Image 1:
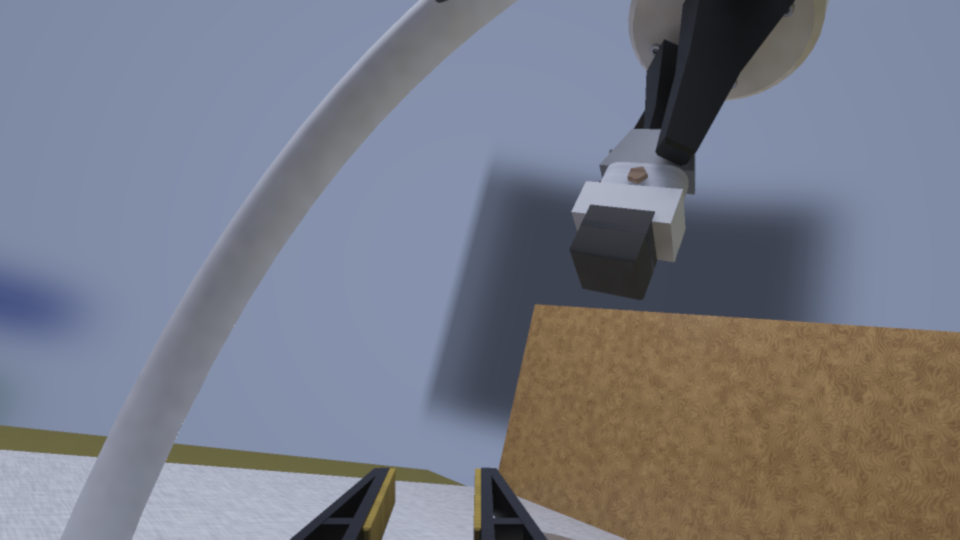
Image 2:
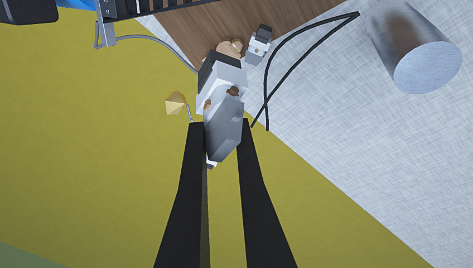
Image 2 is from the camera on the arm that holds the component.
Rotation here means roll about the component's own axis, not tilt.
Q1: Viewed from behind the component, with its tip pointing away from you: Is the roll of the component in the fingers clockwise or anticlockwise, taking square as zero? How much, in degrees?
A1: clockwise, 30°
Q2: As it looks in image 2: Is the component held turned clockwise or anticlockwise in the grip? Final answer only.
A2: clockwise
